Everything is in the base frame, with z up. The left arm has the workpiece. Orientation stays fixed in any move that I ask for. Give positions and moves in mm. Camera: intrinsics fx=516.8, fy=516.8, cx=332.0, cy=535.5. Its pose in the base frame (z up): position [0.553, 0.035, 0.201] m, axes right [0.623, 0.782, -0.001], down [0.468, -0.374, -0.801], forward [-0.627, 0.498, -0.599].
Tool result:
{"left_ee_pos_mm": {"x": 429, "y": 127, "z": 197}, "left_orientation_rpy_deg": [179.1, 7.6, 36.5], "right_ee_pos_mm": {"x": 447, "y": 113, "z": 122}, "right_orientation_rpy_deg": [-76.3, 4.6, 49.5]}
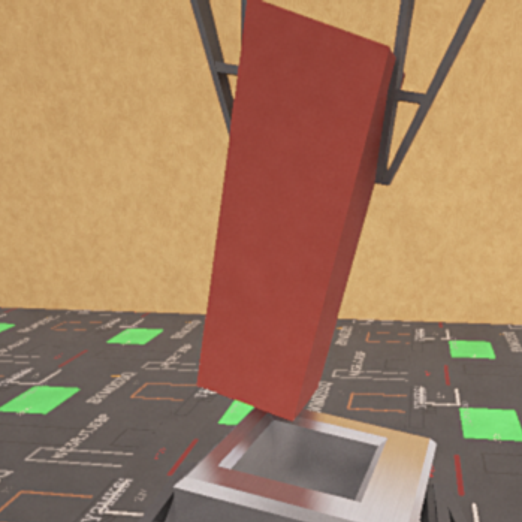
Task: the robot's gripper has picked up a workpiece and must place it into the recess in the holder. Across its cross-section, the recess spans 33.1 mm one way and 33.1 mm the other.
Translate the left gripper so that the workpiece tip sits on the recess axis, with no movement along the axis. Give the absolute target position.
{"x": 462, "y": 122, "z": 194}
